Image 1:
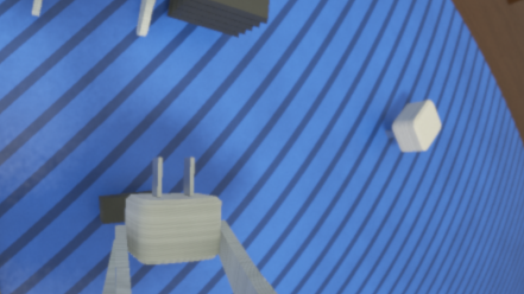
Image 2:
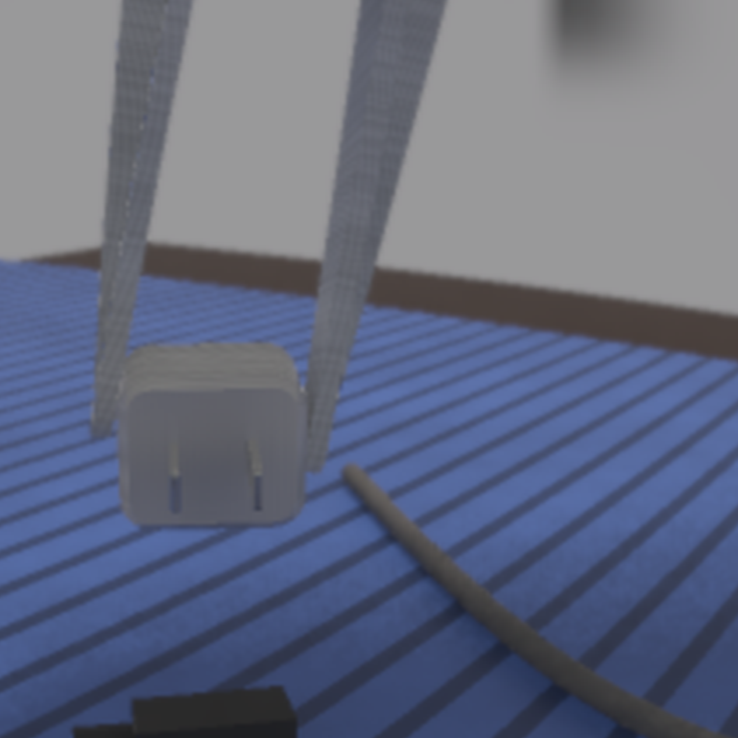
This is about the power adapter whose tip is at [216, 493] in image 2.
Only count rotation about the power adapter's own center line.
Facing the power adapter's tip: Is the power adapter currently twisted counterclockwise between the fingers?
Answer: yes

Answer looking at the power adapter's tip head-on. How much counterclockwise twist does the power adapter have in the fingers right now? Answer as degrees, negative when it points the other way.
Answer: 12

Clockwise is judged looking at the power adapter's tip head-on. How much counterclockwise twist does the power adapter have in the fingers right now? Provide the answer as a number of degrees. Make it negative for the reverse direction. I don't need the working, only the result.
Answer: 12
